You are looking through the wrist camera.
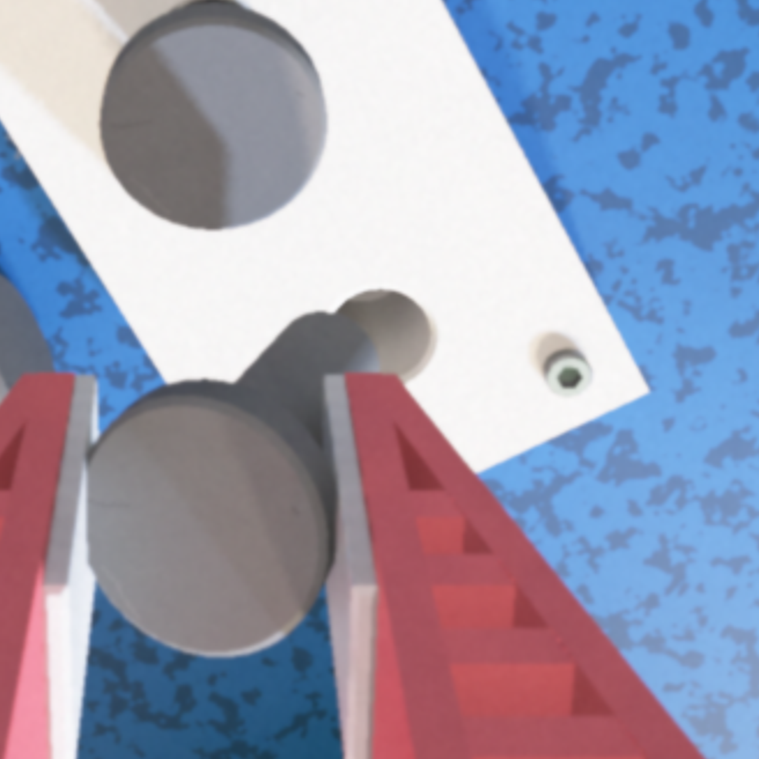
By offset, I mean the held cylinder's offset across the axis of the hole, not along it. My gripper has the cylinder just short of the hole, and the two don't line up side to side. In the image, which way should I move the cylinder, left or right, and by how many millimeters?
Right, 4.8 mm

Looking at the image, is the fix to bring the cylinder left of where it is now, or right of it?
The fix is to bring it right.

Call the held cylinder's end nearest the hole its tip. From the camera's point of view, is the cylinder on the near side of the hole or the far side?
The near side.

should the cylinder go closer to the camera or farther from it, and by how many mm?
farther from the camera, 3.3 mm

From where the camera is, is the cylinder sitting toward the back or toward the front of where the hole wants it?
front

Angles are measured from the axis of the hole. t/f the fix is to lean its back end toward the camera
false

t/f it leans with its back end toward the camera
true

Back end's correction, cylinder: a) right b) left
a

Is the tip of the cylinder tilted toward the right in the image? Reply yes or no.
yes
